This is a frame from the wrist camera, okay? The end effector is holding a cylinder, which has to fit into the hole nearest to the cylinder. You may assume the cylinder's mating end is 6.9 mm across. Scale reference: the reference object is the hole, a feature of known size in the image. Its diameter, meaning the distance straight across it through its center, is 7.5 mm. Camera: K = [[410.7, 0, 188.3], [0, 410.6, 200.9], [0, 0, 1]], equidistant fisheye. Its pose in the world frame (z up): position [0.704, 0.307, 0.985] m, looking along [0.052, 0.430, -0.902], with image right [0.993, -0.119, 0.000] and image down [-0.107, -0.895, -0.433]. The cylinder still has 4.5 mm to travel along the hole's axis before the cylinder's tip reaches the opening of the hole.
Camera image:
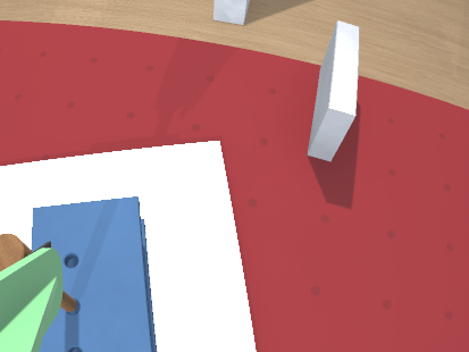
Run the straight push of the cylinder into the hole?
Yes. It's lined up and straight, so guide it straight in.

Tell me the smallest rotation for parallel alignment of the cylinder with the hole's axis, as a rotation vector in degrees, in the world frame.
[0, 0, 0]

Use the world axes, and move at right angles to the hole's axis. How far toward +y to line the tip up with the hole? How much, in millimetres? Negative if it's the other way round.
0.2

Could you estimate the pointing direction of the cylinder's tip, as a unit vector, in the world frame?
[0.00, 0.00, -1.00]

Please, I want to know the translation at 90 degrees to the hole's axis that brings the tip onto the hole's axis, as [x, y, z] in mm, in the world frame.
[0.0, 0.2, 0.0]
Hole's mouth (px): (72, 306)
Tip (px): (69, 304)
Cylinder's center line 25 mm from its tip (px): (53, 293)
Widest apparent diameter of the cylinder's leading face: 14 px
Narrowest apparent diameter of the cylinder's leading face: 14 px
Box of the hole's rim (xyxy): [65, 299, 79, 313]
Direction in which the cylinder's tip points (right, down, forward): [0.00, 0.43, 0.90]
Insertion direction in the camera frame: [0.00, 0.43, 0.90]
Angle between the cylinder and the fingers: 33°
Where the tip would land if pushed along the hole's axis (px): (72, 306)
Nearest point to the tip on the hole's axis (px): (69, 304)
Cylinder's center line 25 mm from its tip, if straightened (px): (53, 293)
